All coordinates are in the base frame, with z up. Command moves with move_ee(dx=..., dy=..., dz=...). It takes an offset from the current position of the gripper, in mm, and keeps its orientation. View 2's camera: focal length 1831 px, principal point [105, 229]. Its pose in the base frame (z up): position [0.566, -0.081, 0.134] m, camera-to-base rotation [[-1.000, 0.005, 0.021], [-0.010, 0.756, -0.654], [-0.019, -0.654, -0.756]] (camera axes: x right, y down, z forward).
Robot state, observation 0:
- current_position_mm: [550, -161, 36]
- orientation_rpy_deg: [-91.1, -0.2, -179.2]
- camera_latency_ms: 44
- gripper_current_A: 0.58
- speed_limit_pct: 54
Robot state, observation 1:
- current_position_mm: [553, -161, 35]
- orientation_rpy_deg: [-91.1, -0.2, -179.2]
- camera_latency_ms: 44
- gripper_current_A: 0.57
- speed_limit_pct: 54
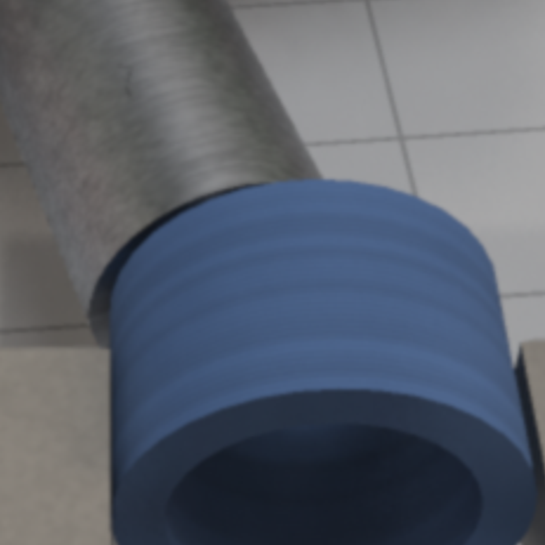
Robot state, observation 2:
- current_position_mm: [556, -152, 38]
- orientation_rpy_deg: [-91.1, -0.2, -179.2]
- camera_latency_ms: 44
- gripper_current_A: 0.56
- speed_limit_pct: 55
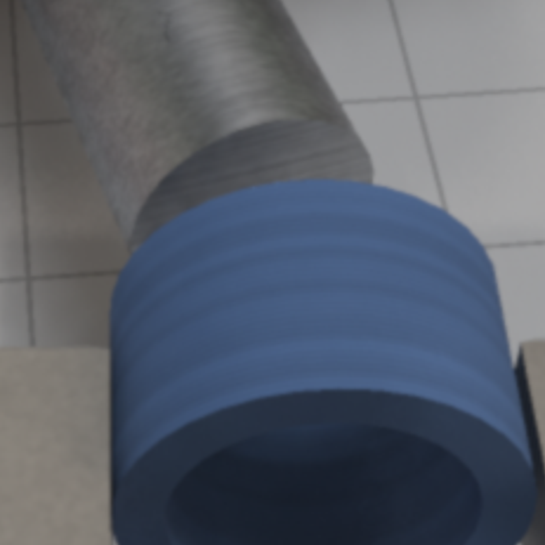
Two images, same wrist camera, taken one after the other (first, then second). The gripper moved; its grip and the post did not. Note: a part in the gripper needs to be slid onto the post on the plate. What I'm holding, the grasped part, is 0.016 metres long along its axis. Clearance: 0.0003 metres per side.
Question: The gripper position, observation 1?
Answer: [553, -161, 35]
